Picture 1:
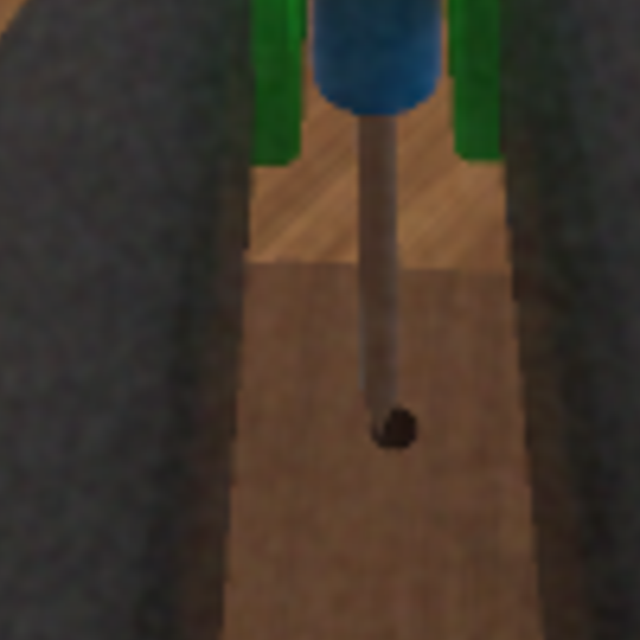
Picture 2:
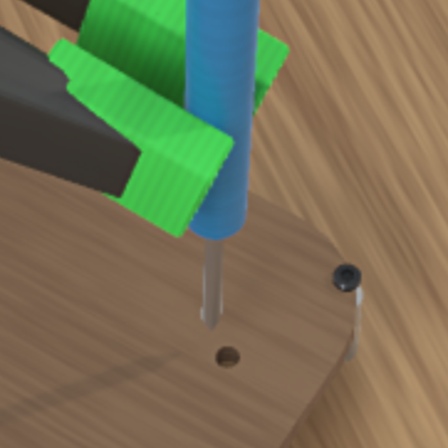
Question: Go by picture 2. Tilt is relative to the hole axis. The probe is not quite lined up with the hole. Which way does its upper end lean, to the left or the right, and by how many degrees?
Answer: To the right, 2°
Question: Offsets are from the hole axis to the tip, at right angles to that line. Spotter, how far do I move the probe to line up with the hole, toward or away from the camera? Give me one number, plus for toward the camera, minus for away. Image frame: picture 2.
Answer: +2.3 mm
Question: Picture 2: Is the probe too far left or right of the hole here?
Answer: left
